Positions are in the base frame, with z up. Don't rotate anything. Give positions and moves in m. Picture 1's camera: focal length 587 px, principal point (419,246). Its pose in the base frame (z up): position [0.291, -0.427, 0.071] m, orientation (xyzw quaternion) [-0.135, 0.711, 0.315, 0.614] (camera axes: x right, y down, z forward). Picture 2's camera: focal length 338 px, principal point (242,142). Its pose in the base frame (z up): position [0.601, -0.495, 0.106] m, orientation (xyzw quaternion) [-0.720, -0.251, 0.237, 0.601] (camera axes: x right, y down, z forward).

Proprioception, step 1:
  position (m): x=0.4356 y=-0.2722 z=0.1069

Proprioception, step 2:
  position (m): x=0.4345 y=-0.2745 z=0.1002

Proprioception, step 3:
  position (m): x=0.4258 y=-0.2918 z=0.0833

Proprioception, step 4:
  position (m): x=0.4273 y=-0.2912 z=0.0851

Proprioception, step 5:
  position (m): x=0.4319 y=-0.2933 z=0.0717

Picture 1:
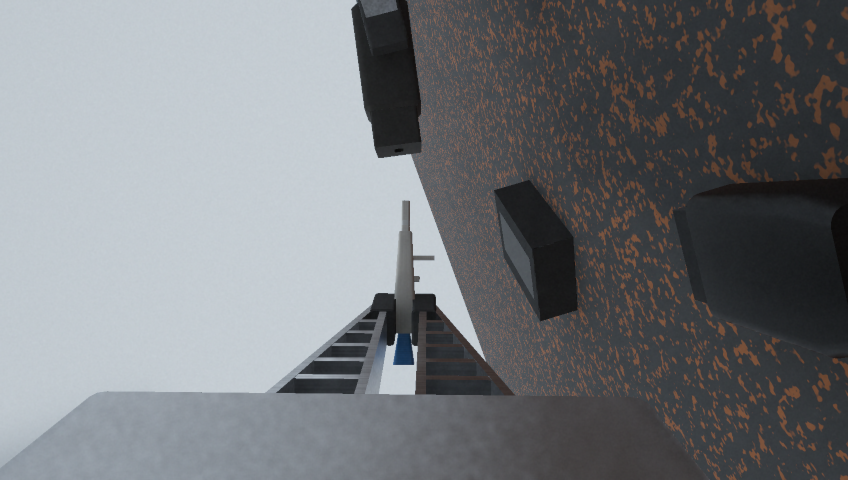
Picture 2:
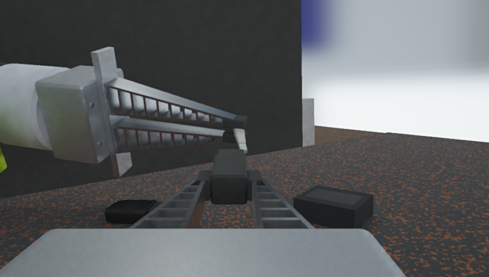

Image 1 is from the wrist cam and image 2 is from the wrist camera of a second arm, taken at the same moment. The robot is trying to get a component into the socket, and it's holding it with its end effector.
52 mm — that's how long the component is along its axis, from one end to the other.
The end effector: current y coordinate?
-0.2933 m
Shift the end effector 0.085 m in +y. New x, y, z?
x=0.4319 y=-0.2083 z=0.0717
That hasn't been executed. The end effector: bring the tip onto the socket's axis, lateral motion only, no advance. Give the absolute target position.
x=0.4256 y=-0.2986 z=0.0720
